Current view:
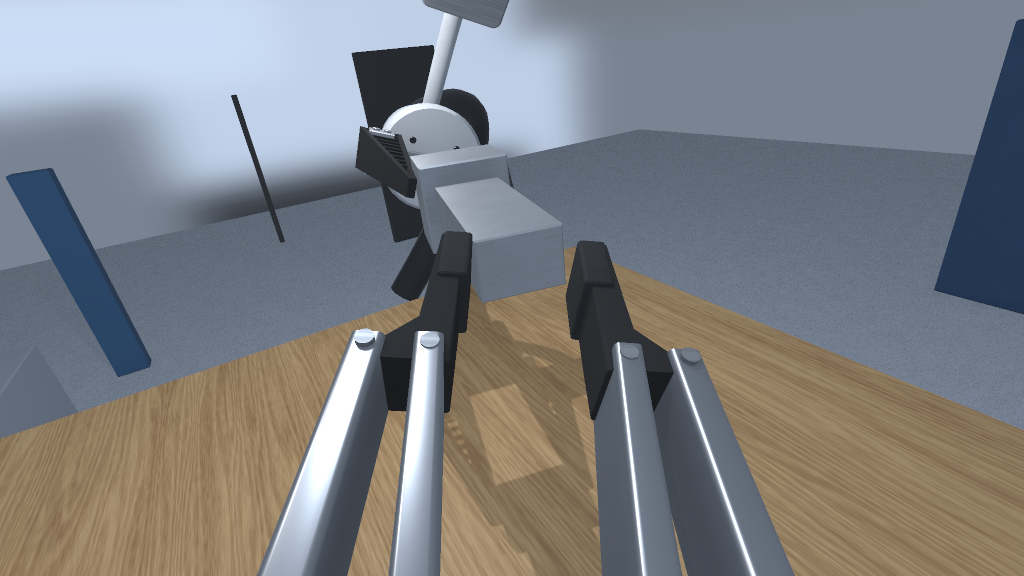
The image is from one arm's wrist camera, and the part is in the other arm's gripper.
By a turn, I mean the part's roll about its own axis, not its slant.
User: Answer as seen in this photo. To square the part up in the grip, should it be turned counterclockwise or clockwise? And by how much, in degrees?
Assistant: Clockwise, 20 degrees
